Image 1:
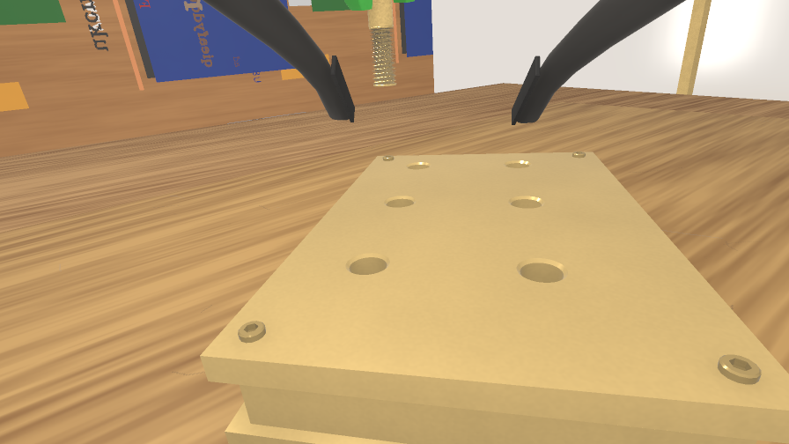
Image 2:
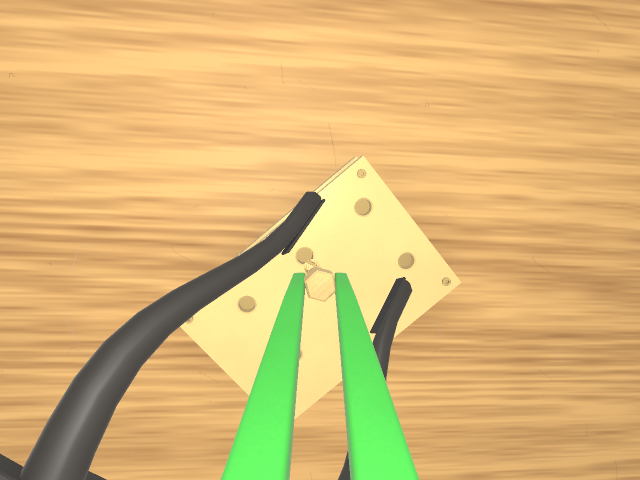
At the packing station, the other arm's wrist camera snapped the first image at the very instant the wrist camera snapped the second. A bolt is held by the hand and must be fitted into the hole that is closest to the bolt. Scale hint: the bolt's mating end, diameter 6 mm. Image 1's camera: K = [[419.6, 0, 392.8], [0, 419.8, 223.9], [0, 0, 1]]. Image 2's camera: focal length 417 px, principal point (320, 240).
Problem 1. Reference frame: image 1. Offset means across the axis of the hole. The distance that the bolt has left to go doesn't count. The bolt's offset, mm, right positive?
-1.6 mm
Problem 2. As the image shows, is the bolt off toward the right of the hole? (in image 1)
No
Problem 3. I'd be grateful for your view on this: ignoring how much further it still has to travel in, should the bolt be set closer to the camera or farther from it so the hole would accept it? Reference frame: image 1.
closer
